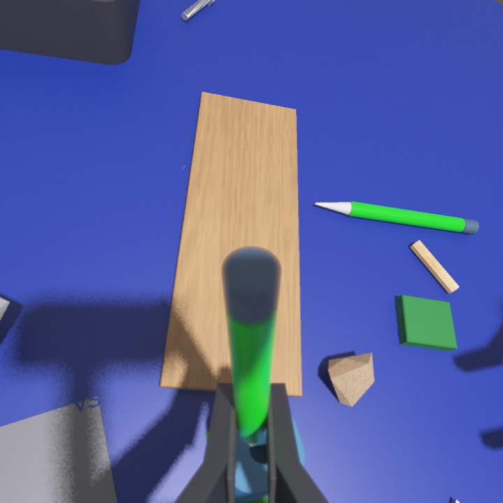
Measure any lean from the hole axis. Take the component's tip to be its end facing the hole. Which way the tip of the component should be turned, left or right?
It should be turned to the left.
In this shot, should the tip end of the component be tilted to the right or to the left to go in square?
It should be tilted to the left.
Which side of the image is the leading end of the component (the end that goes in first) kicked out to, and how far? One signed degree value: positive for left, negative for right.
-8.1°
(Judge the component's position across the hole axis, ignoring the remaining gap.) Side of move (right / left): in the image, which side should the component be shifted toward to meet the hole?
Right
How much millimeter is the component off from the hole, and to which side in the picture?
5.0 mm to the left
